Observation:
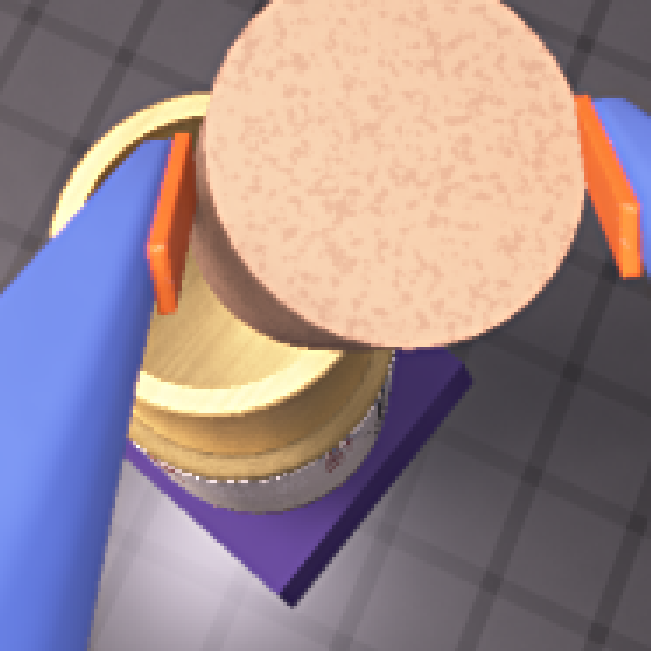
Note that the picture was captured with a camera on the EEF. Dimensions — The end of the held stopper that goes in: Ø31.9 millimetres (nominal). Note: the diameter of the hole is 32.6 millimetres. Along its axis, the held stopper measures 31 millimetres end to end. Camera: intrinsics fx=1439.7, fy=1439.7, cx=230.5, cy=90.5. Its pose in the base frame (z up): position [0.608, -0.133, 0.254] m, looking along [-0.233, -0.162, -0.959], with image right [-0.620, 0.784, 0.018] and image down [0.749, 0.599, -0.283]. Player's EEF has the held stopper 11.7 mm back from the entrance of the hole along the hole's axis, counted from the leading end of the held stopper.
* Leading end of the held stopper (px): (321, 212)
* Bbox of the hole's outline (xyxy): [74, 113, 355, 388]
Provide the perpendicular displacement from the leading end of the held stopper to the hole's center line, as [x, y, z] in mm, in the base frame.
[8.2, -9.6, -1.2]
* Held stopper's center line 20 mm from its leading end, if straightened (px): (317, 151)
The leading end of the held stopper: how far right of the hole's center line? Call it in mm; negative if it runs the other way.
+12.5
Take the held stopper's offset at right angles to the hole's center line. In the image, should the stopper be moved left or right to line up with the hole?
Left
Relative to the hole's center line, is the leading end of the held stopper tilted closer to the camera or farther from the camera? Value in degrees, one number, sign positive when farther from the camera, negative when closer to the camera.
+9
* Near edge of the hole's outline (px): (240, 385)
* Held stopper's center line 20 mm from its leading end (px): (367, 175)
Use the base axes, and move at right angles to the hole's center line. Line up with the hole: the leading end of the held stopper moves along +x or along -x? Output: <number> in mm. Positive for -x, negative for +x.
-8.2
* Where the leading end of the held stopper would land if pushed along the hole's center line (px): (323, 241)
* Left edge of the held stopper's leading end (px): (188, 236)
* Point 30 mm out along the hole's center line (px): (184, 164)
